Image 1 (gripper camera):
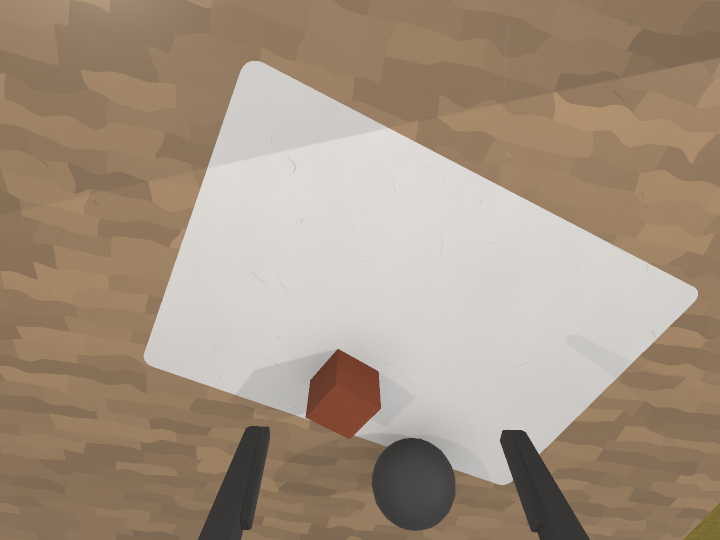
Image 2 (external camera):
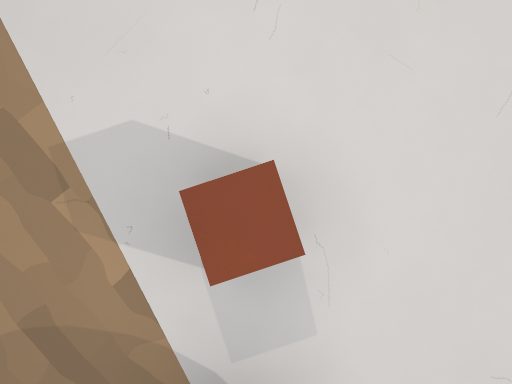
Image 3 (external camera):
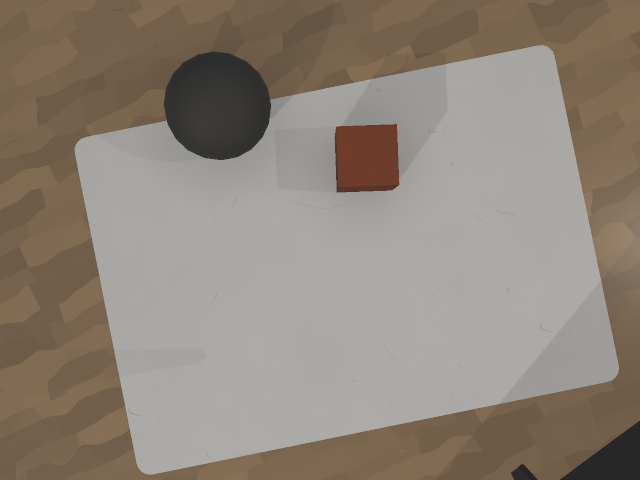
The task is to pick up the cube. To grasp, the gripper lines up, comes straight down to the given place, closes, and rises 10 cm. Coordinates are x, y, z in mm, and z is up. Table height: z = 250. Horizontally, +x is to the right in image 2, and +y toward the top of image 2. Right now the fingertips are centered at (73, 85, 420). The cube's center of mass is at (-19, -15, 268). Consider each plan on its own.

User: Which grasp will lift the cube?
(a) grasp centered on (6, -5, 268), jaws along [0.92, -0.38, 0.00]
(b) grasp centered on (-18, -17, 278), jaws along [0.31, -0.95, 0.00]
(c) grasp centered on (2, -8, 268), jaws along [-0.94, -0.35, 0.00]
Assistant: (b)

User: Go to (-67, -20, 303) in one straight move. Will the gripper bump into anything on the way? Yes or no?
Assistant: No

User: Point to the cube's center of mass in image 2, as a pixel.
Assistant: (243, 221)

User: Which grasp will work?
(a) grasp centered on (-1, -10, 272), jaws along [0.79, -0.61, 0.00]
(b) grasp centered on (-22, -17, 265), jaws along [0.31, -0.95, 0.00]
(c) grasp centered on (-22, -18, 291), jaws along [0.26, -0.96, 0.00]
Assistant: (b)

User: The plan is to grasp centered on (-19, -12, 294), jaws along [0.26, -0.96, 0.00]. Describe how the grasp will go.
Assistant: The fingers miss it, and close on air.

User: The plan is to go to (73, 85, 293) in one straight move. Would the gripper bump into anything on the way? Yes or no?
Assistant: No

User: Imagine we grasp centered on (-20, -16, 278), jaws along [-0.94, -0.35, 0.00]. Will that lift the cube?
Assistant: Yes

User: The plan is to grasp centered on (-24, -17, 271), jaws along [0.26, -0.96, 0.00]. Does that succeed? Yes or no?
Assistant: Yes

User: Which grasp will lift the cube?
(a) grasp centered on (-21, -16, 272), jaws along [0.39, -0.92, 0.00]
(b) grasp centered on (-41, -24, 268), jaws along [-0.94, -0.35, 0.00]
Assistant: (a)
